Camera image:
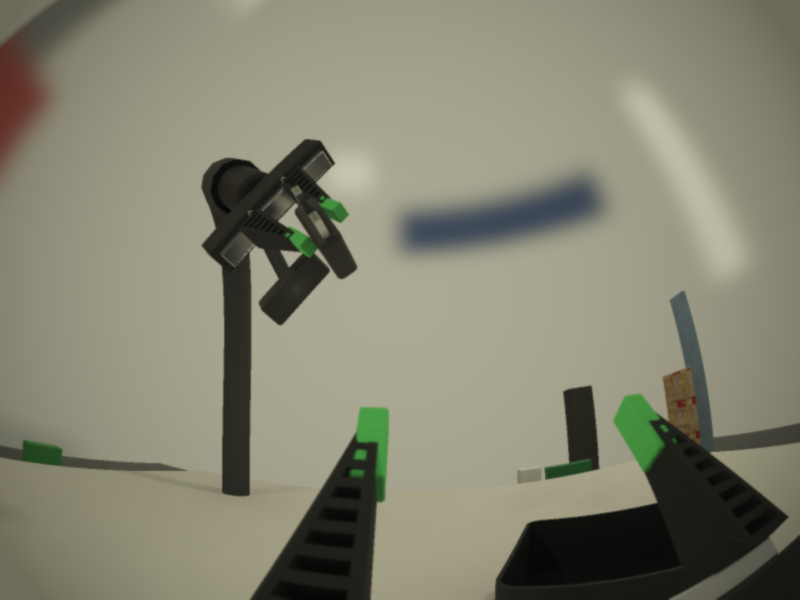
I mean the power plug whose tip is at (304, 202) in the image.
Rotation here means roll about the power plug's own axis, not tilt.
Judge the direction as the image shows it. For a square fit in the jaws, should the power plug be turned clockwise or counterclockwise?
counterclockwise
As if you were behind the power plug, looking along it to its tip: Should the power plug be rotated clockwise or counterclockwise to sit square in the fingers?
clockwise
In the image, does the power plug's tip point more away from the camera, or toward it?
toward
